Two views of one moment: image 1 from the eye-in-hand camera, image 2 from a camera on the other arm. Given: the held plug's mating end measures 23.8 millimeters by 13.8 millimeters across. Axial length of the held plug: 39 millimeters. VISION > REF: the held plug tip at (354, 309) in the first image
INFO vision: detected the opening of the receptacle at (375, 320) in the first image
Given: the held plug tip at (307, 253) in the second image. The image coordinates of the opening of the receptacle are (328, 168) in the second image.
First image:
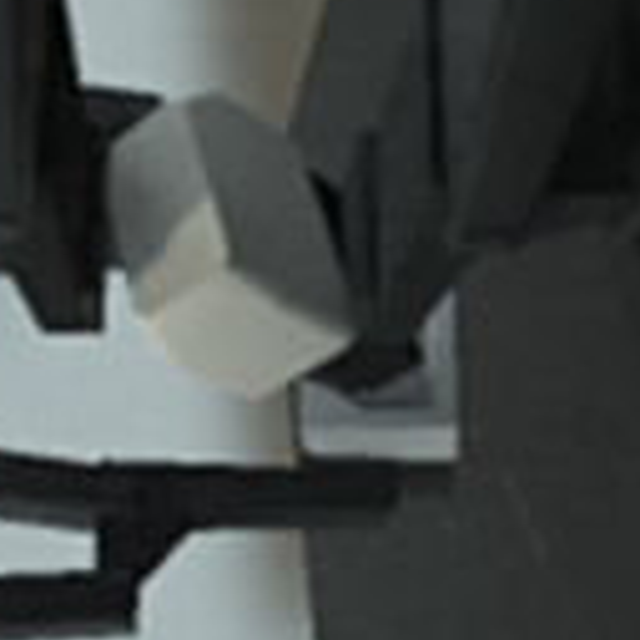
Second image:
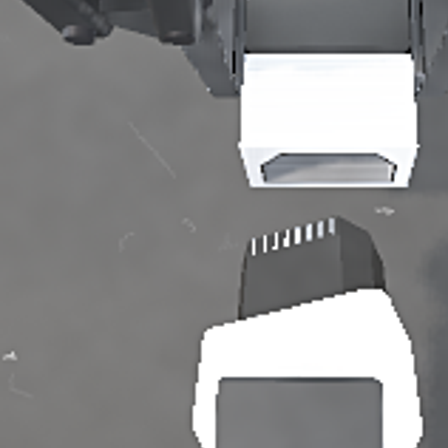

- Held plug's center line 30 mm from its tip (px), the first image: (210, 233)
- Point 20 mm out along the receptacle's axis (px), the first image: (369, 271)
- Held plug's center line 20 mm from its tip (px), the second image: (307, 350)
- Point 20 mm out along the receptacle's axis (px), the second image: (329, 274)
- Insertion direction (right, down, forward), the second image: [0.00, -0.89, 0.45]
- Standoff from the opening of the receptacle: 17 mm
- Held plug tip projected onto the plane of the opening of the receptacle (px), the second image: (307, 164)
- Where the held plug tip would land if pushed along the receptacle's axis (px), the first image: (360, 347)
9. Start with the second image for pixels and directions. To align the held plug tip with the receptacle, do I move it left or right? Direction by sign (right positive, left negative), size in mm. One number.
4
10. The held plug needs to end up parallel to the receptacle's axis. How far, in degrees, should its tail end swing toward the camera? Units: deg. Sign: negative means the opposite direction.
-29
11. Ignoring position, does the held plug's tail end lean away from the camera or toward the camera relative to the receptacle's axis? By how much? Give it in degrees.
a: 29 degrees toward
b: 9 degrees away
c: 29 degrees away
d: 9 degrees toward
a
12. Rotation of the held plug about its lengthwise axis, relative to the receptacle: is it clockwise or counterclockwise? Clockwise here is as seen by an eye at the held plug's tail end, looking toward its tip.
Counterclockwise
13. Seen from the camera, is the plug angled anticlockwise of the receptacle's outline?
Yes
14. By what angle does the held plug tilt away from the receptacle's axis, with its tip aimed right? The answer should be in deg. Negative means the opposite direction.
-1
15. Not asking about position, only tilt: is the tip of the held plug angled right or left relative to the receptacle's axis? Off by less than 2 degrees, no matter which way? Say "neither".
neither
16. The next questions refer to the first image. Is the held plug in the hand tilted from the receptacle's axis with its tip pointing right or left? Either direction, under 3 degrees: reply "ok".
Right
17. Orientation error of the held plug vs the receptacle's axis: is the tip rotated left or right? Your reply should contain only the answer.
Right
